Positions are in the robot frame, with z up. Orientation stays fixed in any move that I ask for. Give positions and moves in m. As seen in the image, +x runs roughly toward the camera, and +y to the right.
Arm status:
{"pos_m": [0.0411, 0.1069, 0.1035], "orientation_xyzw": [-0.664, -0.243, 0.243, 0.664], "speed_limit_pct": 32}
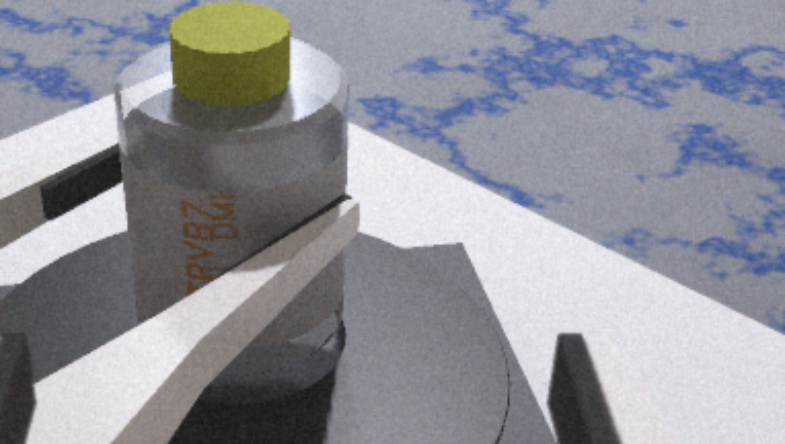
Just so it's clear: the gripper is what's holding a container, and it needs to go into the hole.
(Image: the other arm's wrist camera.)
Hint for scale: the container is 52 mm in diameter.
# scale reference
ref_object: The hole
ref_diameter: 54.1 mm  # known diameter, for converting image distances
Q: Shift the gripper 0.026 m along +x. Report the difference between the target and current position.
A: [0.0260, 0.0000, 0.0000]

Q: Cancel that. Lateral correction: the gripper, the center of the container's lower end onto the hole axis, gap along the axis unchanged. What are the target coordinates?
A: [0.0411, 0.1069, 0.1035]
